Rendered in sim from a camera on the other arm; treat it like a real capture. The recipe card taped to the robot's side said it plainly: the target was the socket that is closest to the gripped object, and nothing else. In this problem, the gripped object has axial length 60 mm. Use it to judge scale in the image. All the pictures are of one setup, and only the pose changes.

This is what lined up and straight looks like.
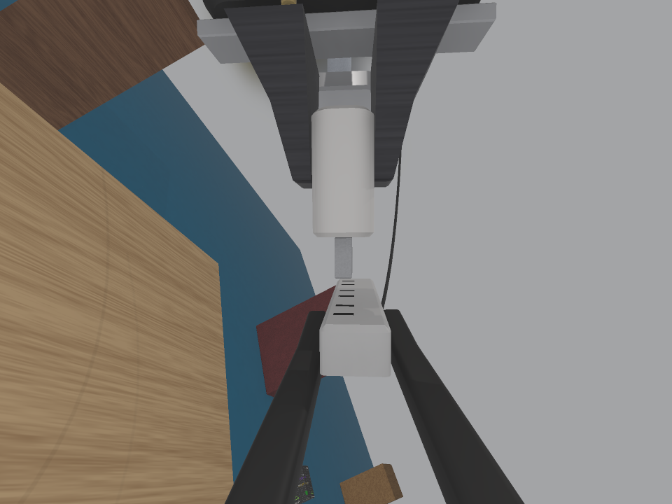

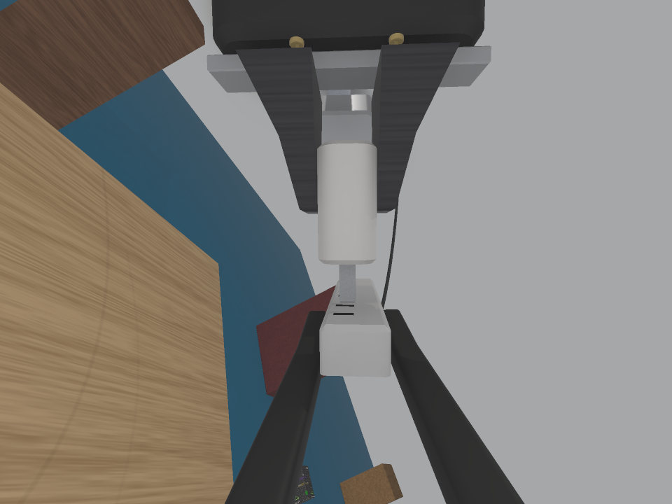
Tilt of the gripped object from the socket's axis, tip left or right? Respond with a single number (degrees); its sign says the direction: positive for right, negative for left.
0
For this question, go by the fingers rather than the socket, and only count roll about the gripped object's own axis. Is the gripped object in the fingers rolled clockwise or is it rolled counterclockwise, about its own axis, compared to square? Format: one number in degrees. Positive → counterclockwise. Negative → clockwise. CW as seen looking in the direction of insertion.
0
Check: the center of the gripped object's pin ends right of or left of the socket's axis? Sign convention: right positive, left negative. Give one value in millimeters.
1.4
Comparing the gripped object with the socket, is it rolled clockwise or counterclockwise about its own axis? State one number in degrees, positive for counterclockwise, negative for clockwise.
2
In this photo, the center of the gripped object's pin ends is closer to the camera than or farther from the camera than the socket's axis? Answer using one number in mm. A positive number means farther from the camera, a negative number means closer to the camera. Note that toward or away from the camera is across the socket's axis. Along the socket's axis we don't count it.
4.8

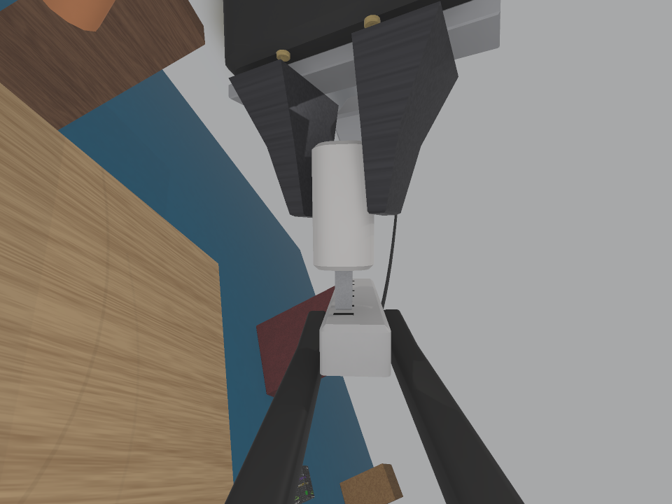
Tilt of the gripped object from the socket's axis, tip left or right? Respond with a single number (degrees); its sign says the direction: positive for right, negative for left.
0
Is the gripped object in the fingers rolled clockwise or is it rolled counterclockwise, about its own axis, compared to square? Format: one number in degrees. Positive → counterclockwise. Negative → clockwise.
25
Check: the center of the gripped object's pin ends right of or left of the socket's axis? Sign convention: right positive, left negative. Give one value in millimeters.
0.0
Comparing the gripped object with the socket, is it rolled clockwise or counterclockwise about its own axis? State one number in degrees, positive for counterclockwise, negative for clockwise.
0
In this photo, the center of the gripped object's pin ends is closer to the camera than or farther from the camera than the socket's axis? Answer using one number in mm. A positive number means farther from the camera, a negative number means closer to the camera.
0.0

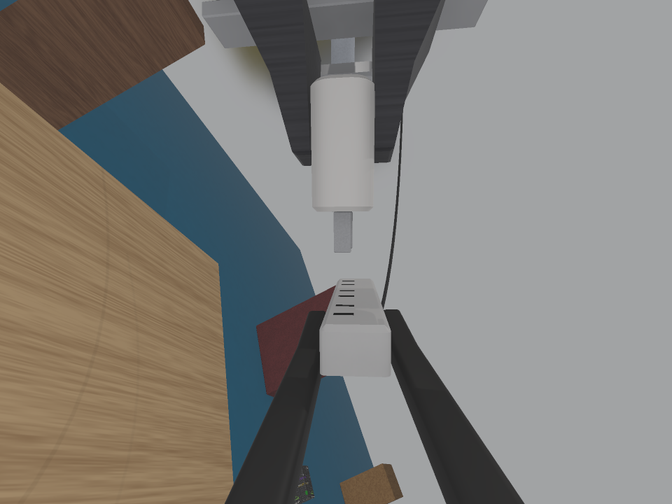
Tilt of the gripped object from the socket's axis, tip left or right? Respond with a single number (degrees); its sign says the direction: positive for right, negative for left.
0
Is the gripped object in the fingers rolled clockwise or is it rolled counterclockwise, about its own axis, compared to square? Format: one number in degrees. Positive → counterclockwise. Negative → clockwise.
0
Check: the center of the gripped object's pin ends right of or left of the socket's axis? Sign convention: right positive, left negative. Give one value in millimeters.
-0.1
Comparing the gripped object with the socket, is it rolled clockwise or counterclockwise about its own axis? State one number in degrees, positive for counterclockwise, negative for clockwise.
-2
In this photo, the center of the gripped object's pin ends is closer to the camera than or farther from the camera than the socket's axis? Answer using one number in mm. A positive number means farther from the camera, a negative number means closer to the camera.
1.9
